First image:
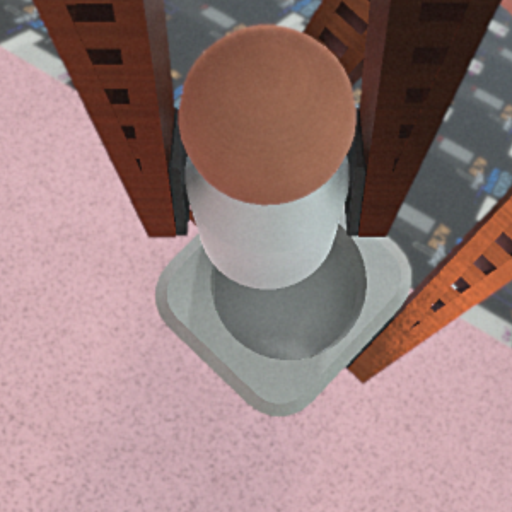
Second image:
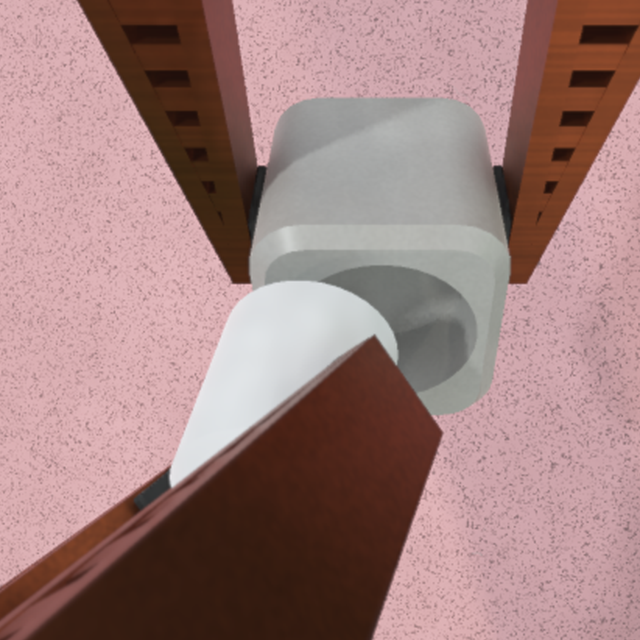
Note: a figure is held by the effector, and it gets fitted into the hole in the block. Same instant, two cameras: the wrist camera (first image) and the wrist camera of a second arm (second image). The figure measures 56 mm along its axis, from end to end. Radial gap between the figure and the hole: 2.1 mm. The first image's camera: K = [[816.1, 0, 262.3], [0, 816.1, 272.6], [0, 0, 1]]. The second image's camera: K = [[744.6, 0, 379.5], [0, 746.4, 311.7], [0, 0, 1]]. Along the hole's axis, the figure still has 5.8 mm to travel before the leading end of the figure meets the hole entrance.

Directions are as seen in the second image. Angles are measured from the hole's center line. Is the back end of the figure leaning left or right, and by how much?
Left, 6°

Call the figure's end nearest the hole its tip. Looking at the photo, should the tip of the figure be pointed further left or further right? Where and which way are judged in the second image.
It should be pointed further left.

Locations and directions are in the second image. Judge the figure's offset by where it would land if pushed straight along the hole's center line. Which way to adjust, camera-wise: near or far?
Far.

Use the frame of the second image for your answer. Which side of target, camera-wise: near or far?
Near.

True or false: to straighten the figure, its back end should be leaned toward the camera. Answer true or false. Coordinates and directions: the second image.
false

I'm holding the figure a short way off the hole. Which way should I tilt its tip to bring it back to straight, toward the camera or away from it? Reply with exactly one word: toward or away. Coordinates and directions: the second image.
toward

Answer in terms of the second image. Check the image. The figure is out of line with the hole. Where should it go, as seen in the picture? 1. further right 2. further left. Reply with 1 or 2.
1

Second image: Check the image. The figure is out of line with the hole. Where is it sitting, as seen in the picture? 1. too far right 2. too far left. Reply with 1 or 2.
2
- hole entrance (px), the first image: (289, 281)
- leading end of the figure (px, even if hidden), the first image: (267, 223)
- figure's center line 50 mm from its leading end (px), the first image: (267, 98)
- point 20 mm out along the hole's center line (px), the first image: (296, 268)
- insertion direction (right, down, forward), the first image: [-0.02, 0.12, 0.99]
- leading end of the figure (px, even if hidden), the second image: (311, 346)
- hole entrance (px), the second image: (381, 337)
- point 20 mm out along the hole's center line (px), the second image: (381, 449)
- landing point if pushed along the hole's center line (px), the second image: (314, 317)
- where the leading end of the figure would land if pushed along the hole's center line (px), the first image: (266, 228)
